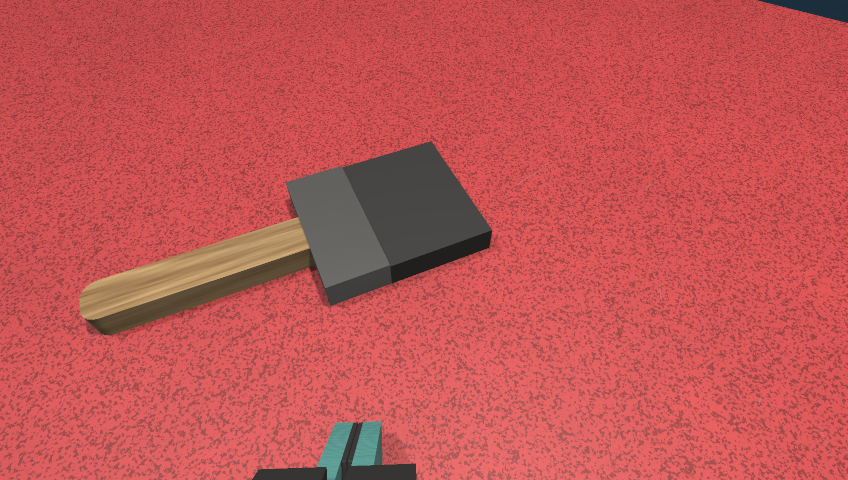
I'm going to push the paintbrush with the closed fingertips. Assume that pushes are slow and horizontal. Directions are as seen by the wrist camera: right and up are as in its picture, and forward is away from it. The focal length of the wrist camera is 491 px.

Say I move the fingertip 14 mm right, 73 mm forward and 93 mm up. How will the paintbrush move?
It slides, and turns counterclockwise by about 30° (seen from above).

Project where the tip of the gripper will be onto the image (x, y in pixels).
[410, 179]

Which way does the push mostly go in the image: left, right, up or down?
up

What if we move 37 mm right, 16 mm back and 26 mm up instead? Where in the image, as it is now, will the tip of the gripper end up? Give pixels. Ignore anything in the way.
[481, 373]

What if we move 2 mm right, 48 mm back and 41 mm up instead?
[338, 348]
